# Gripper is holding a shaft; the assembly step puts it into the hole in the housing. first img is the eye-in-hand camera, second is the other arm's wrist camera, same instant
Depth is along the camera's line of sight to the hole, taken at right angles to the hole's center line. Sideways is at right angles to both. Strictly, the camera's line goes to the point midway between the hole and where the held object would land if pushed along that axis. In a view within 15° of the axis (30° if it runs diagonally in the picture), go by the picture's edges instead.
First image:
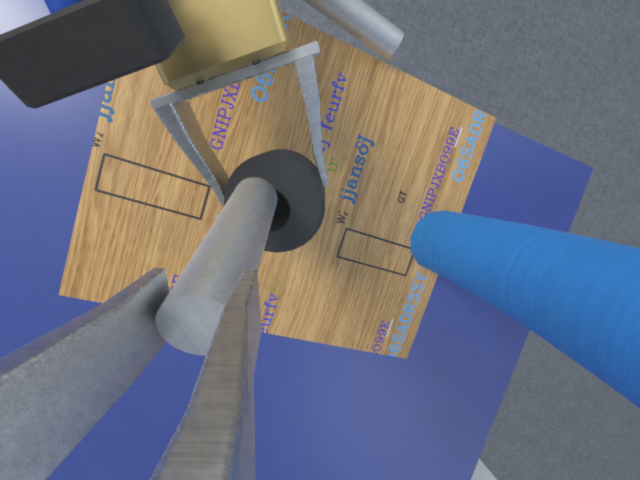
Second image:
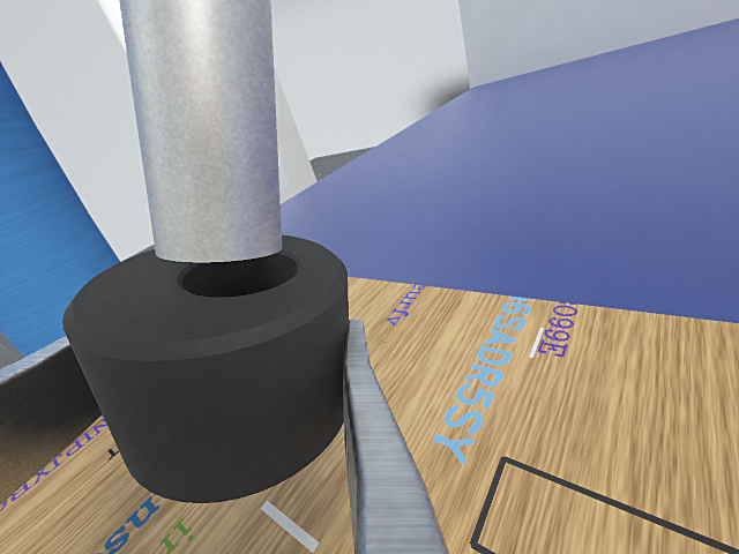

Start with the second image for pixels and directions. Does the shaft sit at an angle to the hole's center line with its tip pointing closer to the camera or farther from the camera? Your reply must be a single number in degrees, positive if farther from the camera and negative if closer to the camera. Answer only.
-9
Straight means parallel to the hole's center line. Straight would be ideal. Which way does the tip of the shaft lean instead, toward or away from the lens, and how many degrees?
Toward the lens, 9°
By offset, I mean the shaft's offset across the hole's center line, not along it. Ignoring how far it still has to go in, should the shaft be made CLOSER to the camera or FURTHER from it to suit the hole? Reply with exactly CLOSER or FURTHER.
FURTHER
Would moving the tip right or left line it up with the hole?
Right
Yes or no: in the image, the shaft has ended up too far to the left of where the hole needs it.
Yes
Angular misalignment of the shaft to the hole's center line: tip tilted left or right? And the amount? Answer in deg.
Left, 5 deg
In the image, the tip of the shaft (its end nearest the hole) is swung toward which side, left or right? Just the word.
left
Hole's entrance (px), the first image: (267,210)
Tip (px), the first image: (256,197)
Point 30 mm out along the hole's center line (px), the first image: (257,224)
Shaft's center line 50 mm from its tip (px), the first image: (237,240)
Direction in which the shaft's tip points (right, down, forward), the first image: [-0.01, -0.51, 0.86]
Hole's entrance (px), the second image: (242,268)
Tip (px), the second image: (222,249)
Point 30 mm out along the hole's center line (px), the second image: (220,144)
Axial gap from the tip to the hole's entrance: 9.7 mm
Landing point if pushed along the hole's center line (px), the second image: (230,289)
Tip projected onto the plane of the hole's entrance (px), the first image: (259,194)
